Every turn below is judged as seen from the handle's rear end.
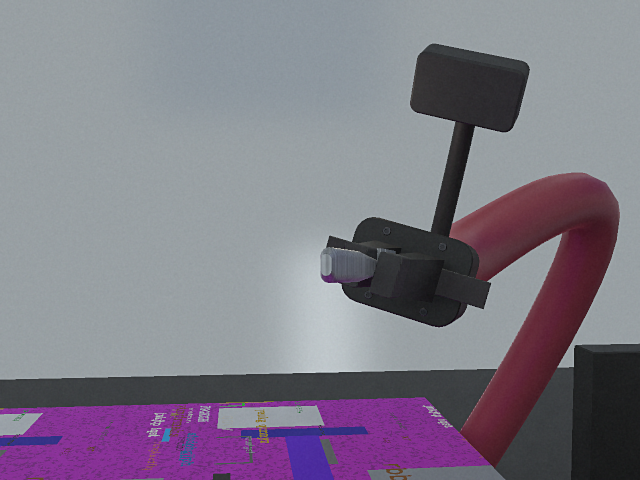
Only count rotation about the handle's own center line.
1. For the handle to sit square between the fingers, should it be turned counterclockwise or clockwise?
Counterclockwise
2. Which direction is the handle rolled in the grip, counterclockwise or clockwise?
Clockwise
